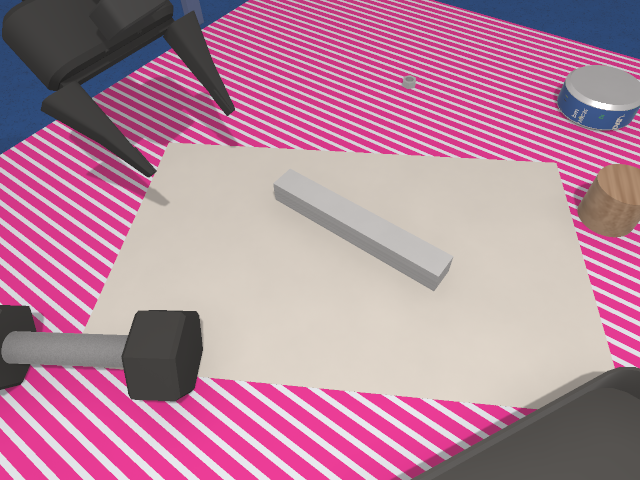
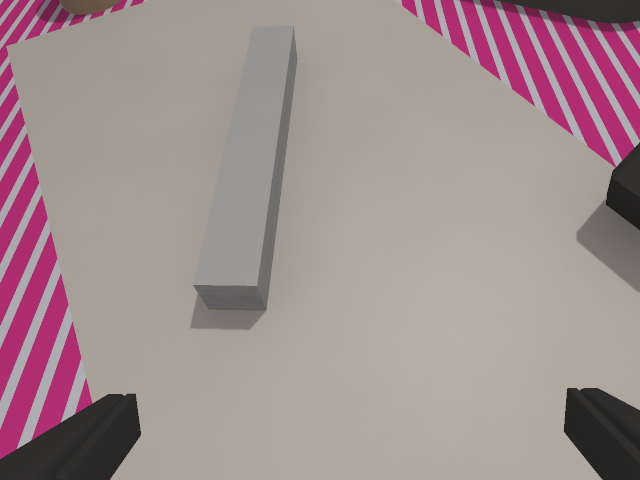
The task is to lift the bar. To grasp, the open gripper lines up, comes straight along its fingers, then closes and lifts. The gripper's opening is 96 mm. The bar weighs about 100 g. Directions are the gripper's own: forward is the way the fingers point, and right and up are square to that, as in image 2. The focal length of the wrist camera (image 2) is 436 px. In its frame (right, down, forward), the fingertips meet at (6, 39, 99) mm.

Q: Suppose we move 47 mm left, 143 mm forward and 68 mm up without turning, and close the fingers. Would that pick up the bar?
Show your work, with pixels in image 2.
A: Open fingertips: (158, 139) and (340, 131)
Their height above the table: 20 mm
Way in: clear.
The fingers overlap it by 10 mm from their tips.
Width at the pads: 26 mm
Once gripped, the pads press on it head-on.
Weight: about 100 g
Center of mass: (258, 143)
The pads can hold that.
Answer: Yes

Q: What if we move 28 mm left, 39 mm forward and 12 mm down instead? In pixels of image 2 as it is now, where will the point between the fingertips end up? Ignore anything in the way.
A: (257, 375)

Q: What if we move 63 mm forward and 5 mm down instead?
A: (344, 325)

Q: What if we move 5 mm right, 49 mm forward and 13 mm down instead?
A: (359, 363)

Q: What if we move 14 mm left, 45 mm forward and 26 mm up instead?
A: (297, 256)

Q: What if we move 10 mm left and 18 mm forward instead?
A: (307, 372)

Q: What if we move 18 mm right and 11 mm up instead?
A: (428, 365)

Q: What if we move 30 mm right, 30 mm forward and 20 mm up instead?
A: (451, 285)

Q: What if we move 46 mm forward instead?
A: (344, 330)
